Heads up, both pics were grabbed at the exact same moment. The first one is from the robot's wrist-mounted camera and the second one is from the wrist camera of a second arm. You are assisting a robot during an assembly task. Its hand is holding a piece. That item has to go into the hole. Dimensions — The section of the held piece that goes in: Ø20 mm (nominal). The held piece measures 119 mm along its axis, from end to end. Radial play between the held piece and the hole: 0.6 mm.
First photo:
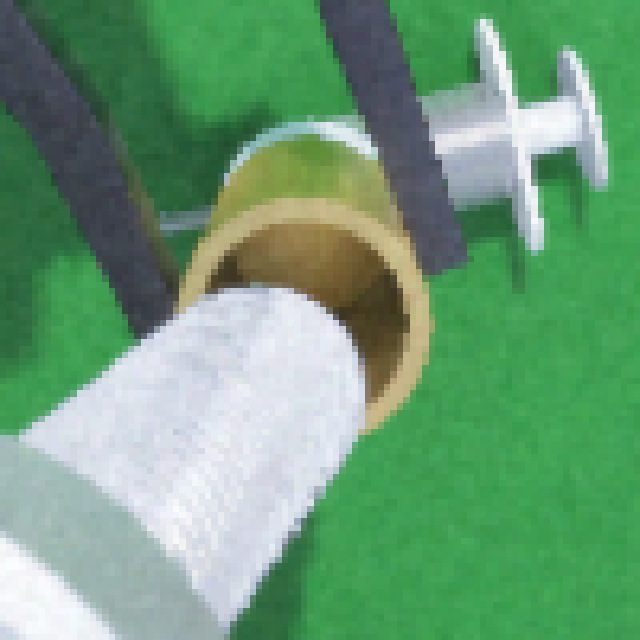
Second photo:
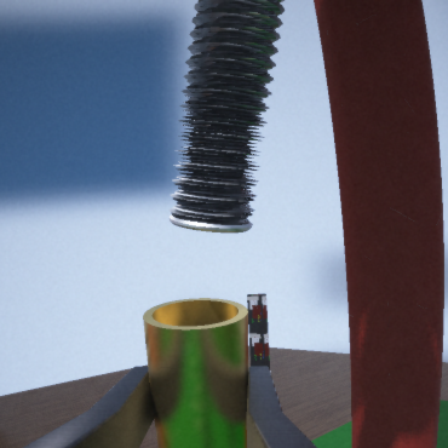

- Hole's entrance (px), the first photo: (303, 324)
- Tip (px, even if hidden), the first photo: (262, 388)
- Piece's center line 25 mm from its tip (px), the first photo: (208, 445)
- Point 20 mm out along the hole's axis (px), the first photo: (300, 360)
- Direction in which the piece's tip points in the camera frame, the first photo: [0.25, -0.30, 0.92]
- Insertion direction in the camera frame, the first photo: [0.11, -0.30, 0.95]
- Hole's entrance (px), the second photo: (195, 312)
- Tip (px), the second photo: (210, 224)
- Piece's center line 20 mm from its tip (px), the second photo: (220, 139)
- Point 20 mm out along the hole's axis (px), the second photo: (191, 230)
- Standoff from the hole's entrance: 21.0 mm
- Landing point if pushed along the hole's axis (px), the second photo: (212, 310)
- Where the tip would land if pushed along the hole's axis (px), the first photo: (268, 348)
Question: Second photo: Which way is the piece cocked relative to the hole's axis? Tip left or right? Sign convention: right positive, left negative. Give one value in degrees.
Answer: -7
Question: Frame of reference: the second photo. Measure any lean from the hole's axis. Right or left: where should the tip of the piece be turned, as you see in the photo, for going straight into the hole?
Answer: right
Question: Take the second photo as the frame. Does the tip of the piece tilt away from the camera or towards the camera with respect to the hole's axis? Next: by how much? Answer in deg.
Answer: 4 deg away
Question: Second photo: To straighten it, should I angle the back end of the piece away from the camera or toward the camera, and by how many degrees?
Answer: Away from the camera, 4 degrees
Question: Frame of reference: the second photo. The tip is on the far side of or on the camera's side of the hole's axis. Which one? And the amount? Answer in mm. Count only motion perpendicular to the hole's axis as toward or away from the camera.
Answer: 0.5 mm to the far side
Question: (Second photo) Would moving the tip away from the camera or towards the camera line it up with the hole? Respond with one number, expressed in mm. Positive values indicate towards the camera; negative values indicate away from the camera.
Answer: 0.5
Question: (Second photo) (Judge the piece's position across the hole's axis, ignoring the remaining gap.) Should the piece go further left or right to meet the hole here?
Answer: left
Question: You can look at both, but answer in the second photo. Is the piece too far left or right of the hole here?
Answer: right
